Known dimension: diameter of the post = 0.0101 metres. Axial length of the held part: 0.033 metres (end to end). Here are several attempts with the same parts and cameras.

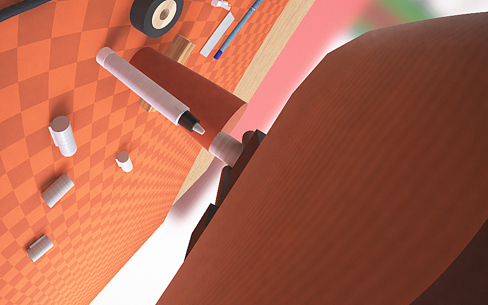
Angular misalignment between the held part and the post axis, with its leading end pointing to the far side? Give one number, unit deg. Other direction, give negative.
5

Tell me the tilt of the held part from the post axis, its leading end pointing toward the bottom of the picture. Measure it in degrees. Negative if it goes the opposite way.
3

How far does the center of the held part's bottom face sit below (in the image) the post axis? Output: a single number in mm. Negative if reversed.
-1
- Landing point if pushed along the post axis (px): [204, 132]

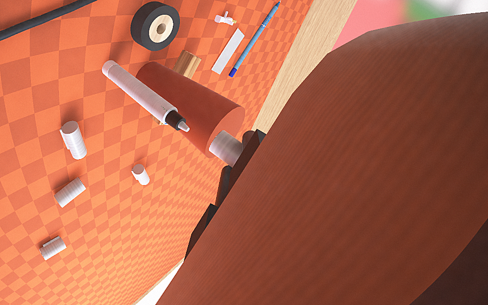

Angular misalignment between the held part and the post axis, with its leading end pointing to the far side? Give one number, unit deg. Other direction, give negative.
-9

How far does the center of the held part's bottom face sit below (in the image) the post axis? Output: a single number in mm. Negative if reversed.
-5

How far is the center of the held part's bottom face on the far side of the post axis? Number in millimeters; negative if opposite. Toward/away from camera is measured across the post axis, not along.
1
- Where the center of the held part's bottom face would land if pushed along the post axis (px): [193, 123]

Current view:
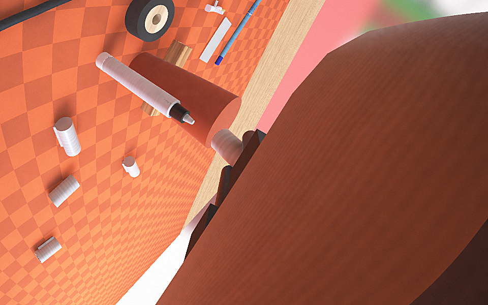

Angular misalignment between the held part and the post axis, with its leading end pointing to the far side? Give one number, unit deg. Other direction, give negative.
18

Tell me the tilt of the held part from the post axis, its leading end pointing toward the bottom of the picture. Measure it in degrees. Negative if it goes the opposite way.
-8

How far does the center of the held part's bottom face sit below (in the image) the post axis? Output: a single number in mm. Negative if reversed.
-1

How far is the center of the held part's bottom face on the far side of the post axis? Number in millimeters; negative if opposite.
5
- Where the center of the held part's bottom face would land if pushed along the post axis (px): [196, 122]

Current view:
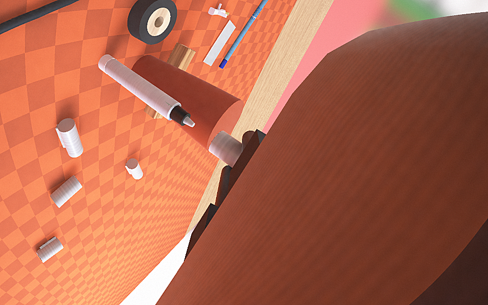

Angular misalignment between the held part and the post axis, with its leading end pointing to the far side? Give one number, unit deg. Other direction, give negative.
0

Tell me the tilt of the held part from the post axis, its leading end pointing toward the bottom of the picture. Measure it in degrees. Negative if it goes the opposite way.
0

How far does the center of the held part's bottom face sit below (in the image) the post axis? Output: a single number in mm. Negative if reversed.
0

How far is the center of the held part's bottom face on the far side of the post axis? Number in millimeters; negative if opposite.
0
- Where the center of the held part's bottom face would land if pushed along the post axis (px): [193, 124]

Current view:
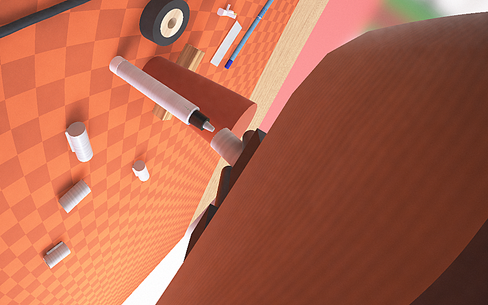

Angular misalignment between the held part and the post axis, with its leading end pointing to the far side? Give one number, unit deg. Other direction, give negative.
8

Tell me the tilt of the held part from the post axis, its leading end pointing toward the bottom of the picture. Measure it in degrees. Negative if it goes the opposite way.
-8

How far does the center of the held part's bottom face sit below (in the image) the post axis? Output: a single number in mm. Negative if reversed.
2

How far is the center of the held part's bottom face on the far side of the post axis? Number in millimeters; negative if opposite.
-1
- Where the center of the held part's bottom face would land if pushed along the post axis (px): [211, 132]

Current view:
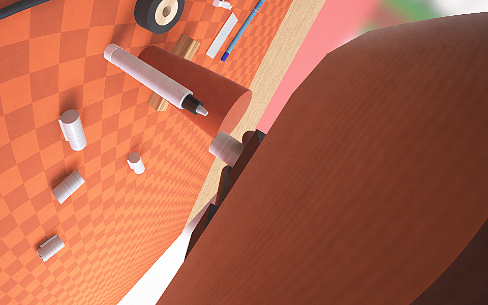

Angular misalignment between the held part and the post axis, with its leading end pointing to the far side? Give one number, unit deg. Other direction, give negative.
0

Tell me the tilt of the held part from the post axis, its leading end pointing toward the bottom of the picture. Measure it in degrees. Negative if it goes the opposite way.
0

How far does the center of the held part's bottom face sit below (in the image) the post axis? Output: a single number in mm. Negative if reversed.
10

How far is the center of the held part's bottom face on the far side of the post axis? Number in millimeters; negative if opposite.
1
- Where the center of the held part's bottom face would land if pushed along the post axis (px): [197, 128]
